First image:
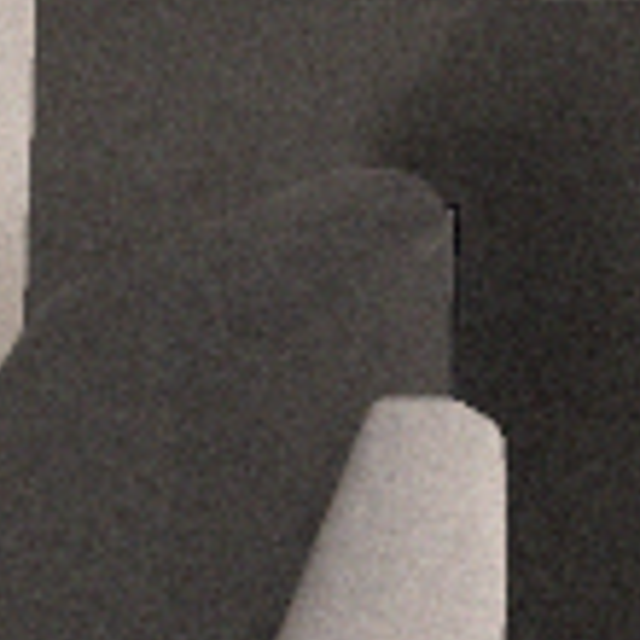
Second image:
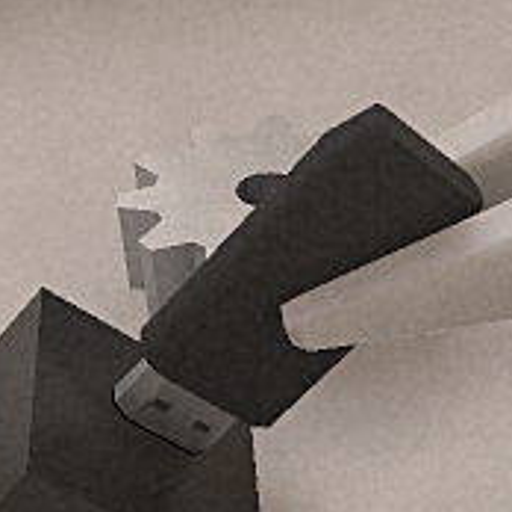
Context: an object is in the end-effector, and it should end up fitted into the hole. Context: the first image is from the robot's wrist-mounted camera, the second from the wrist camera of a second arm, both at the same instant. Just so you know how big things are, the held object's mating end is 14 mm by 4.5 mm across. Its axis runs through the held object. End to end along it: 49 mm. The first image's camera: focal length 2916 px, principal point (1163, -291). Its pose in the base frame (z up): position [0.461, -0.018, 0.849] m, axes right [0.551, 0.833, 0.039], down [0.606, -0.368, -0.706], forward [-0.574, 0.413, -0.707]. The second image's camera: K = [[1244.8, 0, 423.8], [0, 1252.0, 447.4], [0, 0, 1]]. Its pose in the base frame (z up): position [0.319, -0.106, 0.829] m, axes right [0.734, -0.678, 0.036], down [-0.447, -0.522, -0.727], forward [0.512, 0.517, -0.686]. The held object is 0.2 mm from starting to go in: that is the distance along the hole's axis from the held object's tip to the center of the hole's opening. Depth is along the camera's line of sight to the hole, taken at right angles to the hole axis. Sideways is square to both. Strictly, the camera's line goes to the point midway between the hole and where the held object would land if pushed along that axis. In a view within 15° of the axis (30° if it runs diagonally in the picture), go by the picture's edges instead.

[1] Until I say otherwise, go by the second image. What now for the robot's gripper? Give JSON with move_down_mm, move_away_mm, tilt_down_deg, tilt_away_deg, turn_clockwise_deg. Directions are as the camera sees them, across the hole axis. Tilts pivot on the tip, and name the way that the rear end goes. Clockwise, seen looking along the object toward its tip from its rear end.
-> {"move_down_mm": -0.1, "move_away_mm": -0.1, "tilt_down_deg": 0, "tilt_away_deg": 0, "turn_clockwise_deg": 0}
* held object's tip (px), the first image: (406, 349)
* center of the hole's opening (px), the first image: (407, 347)
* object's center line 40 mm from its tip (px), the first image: (152, 544)
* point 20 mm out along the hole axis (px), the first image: (302, 428)
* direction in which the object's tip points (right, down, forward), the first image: [-0.03, 0.04, 1.00]
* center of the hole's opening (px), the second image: (159, 425)
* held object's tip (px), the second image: (160, 425)
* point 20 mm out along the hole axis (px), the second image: (260, 323)
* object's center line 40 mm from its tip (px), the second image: (375, 210)
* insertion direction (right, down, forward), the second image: [-0.69, 0.60, 0.41]
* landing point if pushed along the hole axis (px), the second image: (160, 425)
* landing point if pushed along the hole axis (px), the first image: (407, 349)
